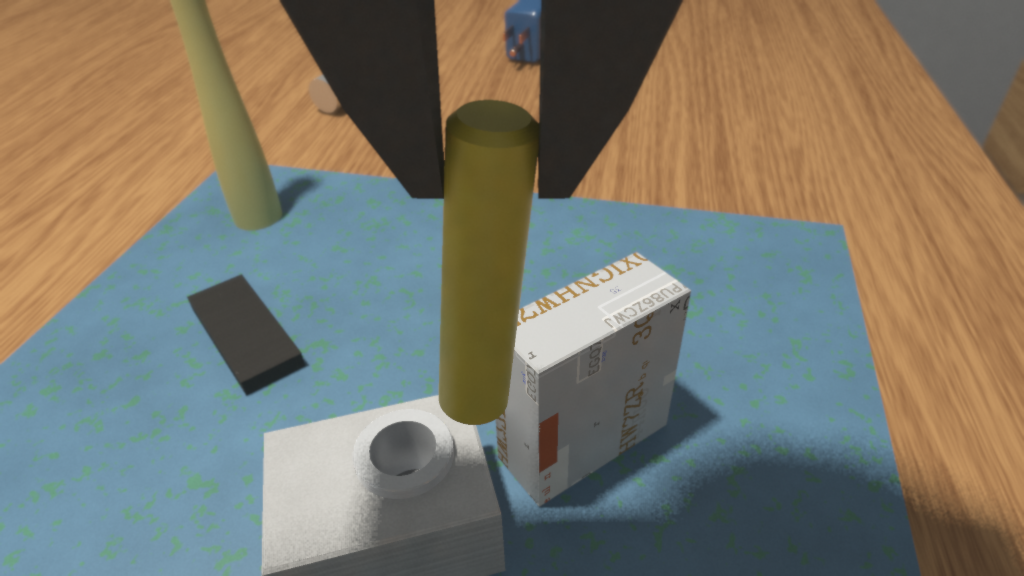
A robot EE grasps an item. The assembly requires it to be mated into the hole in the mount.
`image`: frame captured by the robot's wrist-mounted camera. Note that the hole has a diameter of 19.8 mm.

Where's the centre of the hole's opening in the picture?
(402, 447)

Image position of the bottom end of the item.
(473, 403)

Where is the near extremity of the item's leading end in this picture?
(477, 423)

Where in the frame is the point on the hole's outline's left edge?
(369, 453)

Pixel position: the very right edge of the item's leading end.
(499, 400)

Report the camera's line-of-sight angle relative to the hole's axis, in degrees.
38

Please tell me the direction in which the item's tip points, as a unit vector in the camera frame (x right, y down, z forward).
[-0.09, 0.78, 0.63]

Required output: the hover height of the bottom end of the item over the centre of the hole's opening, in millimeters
32.1

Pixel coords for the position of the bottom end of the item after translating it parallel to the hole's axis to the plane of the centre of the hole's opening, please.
(480, 477)

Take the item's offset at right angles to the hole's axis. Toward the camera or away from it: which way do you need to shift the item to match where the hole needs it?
Away

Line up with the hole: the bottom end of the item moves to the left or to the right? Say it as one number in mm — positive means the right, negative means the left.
-20.6

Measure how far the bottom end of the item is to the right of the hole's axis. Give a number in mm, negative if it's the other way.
+20.6

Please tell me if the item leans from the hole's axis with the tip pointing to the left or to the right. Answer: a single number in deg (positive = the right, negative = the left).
-7

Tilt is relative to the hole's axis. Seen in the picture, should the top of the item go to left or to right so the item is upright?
left
